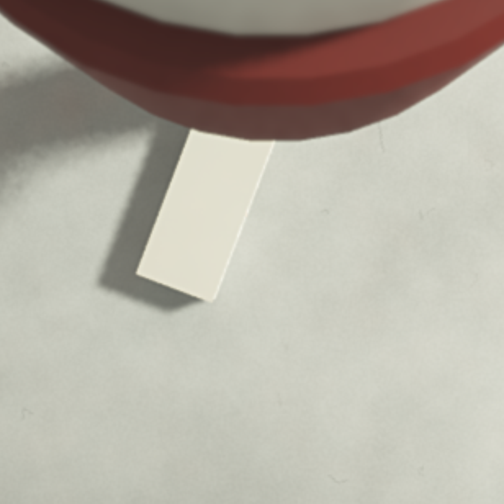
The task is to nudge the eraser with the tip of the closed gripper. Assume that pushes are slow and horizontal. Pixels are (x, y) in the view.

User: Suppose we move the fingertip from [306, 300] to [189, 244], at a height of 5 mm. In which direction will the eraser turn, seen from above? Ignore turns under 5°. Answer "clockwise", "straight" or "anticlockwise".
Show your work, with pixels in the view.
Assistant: In the view, it goes mostly left.
The center of mass is at [212, 193].
The push's line passes below the center of mass.
Pushing left, below the center of mass, turns it clockwise.
Answer: clockwise
